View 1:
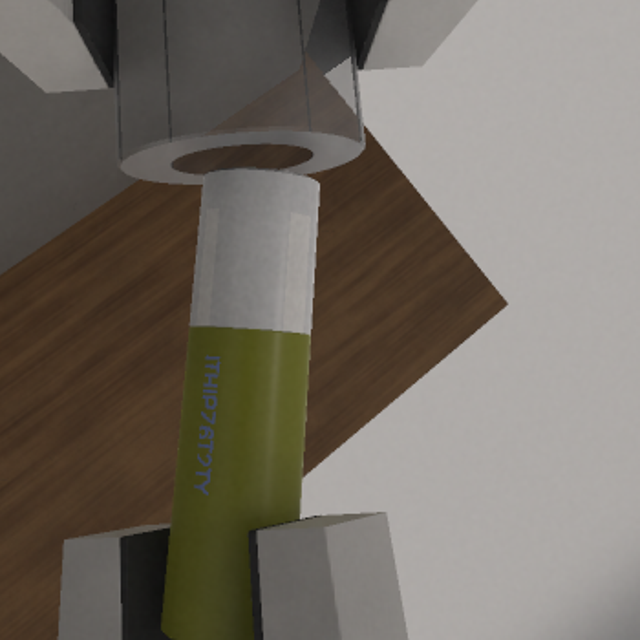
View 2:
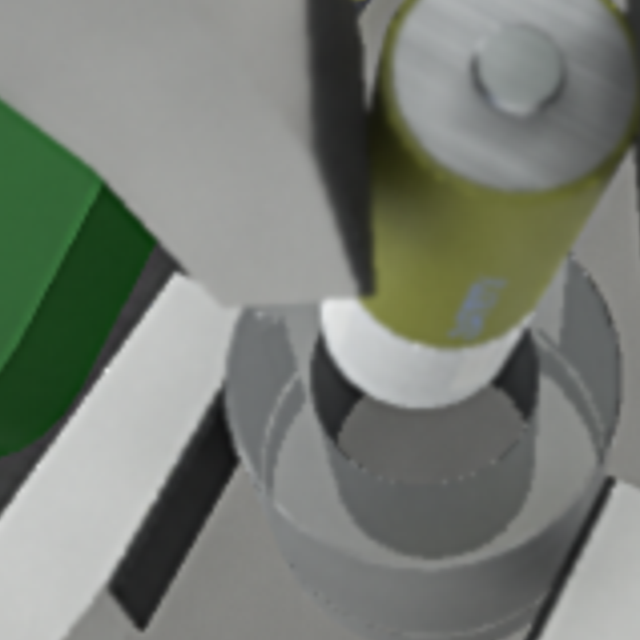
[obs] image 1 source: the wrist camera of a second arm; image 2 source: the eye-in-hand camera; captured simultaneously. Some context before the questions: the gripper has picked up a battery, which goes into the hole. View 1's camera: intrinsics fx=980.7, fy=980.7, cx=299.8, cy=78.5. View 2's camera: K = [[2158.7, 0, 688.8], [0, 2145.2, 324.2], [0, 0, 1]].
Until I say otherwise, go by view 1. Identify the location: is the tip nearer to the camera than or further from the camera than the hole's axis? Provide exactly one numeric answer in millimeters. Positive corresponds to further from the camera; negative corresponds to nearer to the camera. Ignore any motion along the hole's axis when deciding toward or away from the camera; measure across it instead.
3.4
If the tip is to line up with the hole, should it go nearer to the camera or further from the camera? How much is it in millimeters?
3.4 mm nearer
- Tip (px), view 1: (261, 178)
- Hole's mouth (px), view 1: (242, 160)
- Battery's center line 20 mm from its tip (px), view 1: (248, 347)
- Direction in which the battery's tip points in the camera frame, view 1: [0.06, -0.96, 0.29]
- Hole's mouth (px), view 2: (425, 374)
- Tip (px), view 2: (419, 316)
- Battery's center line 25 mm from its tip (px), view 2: (459, 216)
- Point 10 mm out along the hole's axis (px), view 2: (421, 332)
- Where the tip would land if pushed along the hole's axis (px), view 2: (419, 323)
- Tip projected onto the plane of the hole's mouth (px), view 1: (260, 165)
